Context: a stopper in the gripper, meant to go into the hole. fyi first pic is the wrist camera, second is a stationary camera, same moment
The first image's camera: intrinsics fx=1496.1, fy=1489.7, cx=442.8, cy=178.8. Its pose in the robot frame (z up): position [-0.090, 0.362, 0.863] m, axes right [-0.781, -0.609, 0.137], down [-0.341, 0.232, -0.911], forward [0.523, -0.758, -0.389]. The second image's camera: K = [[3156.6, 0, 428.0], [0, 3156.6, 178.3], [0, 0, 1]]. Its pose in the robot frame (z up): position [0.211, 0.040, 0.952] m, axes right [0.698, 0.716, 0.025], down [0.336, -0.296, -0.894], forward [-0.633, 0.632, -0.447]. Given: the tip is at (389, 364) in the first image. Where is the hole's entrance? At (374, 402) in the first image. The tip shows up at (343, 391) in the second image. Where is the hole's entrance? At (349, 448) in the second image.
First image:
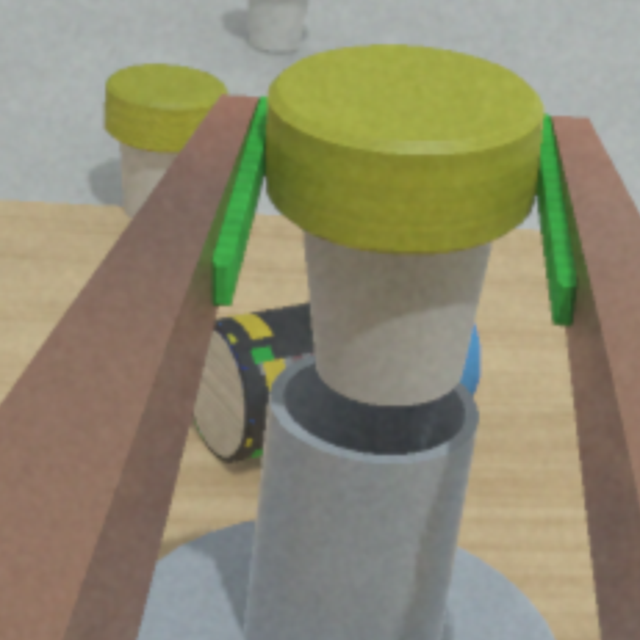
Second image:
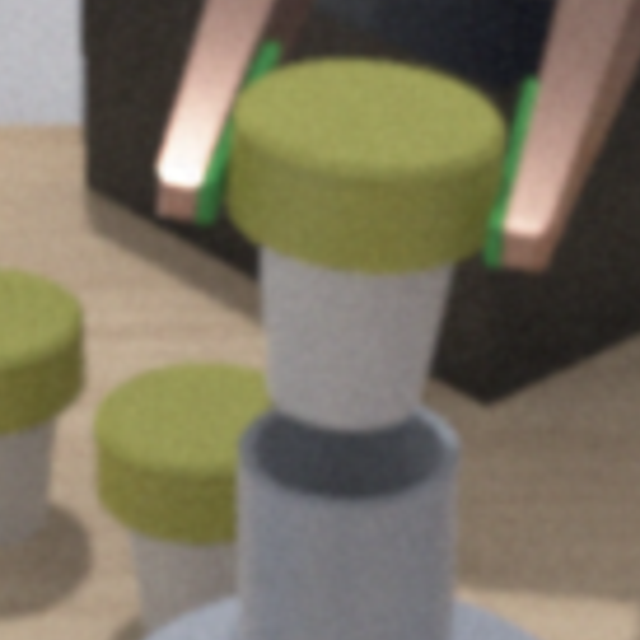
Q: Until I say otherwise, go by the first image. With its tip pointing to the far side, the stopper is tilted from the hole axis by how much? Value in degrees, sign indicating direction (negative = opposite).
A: 2

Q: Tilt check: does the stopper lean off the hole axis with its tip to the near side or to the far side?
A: far side

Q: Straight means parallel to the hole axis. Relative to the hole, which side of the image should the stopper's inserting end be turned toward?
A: Left

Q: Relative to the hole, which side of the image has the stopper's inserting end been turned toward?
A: Right

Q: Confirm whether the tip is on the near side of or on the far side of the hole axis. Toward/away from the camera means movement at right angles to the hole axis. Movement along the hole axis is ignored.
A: near side
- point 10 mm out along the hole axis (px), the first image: (385, 327)
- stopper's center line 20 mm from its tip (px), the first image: (399, 205)
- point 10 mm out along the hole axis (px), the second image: (350, 368)
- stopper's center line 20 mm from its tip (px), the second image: (359, 226)
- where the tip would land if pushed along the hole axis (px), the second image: (342, 440)
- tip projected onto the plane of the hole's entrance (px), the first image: (382, 411)

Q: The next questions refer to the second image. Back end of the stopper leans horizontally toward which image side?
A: Right

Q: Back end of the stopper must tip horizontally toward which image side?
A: Left
